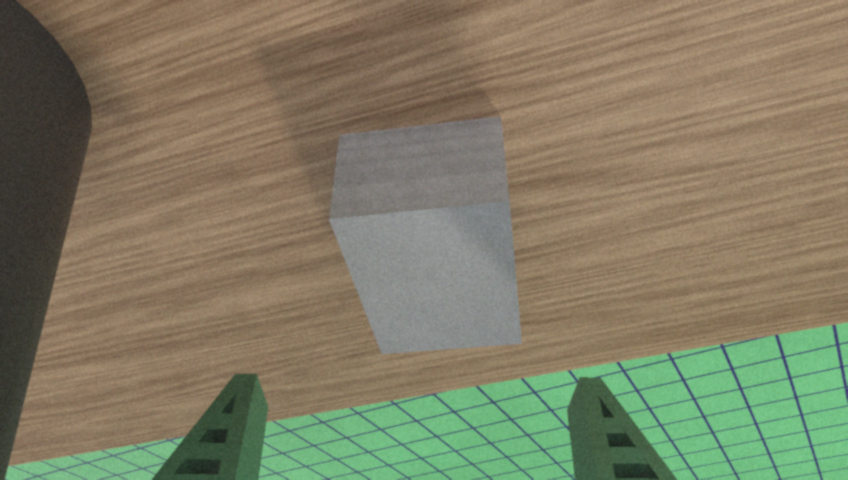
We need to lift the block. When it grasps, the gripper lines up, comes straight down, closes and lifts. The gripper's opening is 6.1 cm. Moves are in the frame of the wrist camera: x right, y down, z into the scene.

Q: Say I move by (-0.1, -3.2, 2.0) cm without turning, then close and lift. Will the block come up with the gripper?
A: Yes
